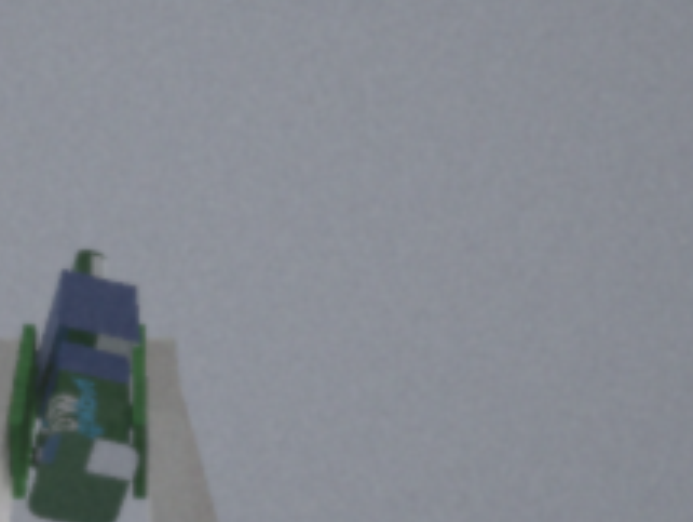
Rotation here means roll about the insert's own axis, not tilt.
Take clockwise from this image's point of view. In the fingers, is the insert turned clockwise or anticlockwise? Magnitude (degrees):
clockwise, 16°
